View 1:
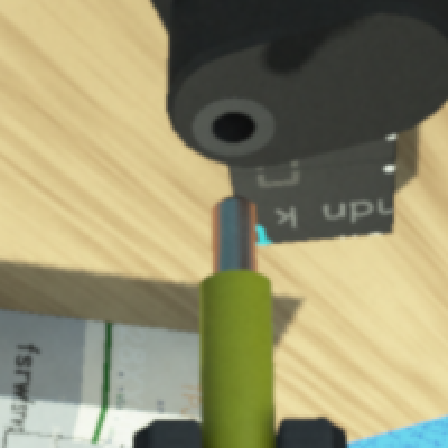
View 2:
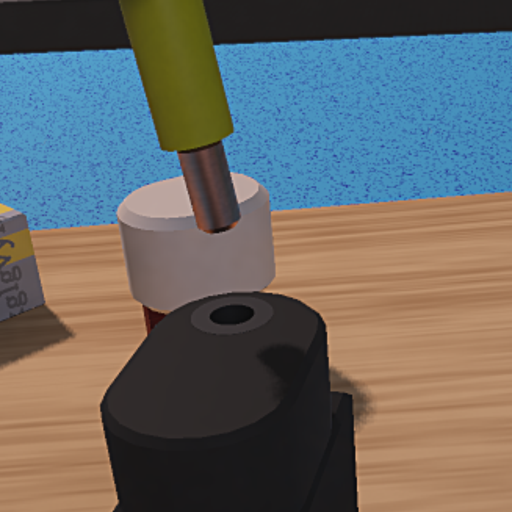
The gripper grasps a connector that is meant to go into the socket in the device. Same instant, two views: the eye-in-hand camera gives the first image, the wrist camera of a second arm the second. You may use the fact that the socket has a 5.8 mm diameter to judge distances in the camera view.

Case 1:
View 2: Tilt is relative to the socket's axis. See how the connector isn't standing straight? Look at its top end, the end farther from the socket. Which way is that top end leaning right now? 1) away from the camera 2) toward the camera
1

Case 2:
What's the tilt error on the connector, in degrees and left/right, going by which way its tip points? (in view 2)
8° right
